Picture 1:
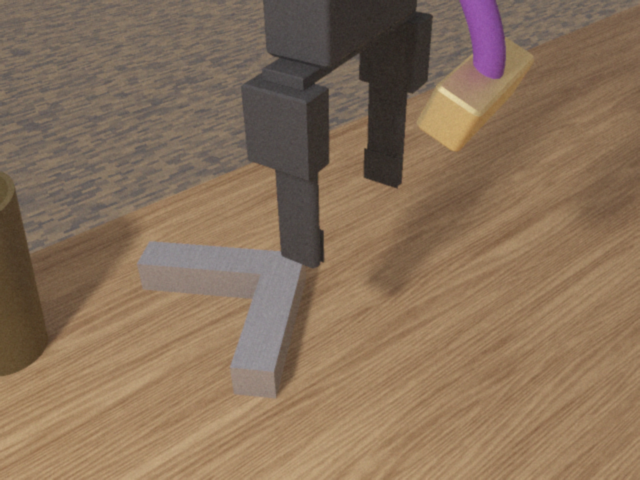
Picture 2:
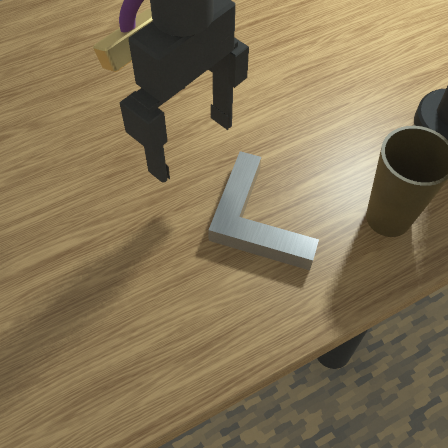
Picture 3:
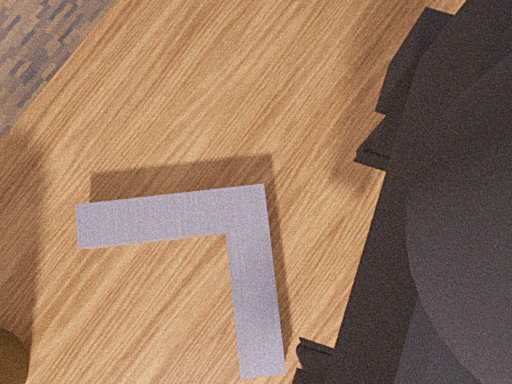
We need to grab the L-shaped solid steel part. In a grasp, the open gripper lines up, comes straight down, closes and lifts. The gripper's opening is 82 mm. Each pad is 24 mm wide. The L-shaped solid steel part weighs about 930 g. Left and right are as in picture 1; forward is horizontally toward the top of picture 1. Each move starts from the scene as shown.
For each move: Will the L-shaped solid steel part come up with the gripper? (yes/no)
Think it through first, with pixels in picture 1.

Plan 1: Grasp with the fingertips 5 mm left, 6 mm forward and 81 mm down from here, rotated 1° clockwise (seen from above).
Open fingertips: [300, 350] and [369, 277]
Their height above the table: 10 mm
Way in: a finger hits the L-shaped solid steel part at [285, 329].
Answer: no

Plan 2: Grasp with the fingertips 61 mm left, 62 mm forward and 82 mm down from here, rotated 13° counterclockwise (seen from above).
Open fingertips: [232, 297] and [279, 228]
Their height above the table: 9 mm
Way in: clear.
The fingers overlap it by 14 mm from their tips.
Width at the pads: 26 mm
Once gripped, the pads press on it head-on.
Weight: about 930 g
Center of mass: [241, 295], 25 mm horizontally from the middle of where it's gripped
The pads can hold that.
Answer: yes
